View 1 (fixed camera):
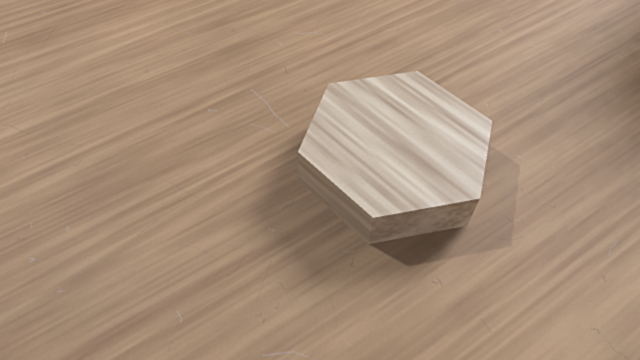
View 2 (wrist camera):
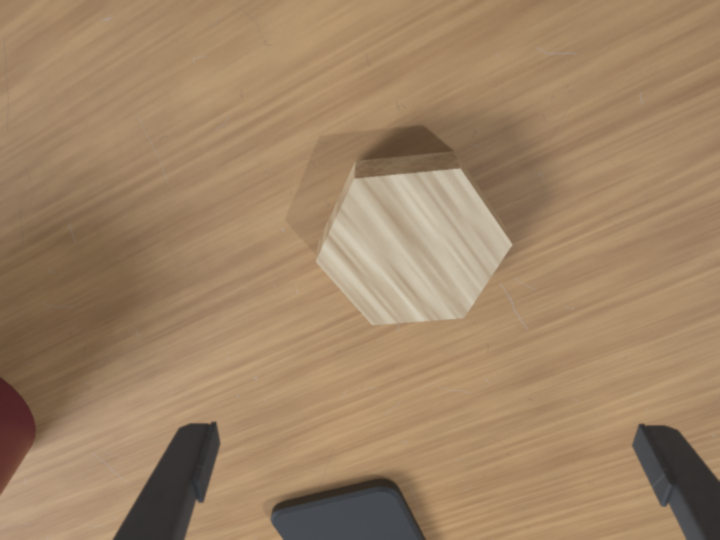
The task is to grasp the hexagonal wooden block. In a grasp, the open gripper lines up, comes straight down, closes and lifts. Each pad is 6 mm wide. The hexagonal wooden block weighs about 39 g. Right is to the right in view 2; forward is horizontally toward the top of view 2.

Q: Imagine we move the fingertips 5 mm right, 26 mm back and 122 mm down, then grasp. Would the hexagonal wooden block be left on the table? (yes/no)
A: no

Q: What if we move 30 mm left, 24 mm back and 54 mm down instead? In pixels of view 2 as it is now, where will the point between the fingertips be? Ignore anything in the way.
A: (305, 353)

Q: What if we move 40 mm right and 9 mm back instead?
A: (614, 465)
